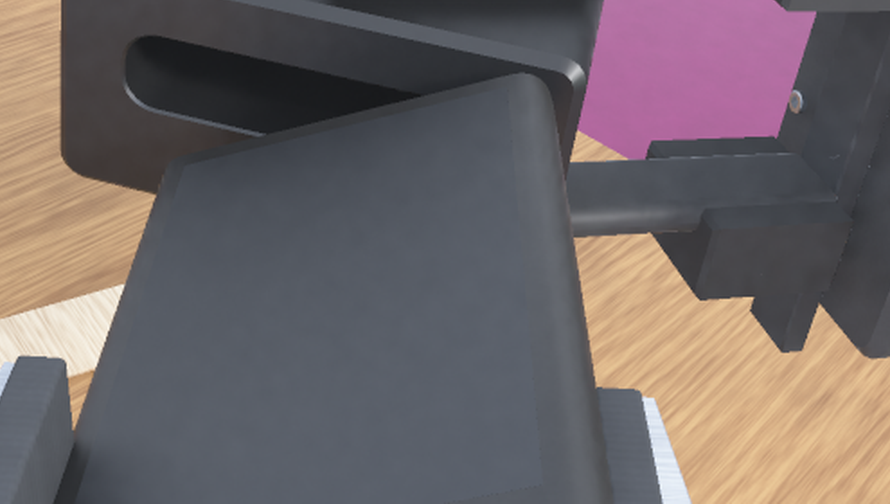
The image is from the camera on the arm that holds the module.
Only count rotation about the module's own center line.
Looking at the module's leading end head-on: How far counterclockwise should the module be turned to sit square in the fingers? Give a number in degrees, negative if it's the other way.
19

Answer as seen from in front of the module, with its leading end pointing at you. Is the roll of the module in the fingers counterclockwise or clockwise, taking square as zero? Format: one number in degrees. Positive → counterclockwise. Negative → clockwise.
-19

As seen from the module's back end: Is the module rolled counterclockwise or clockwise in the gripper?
counterclockwise

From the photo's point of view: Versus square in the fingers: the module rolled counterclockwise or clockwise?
counterclockwise
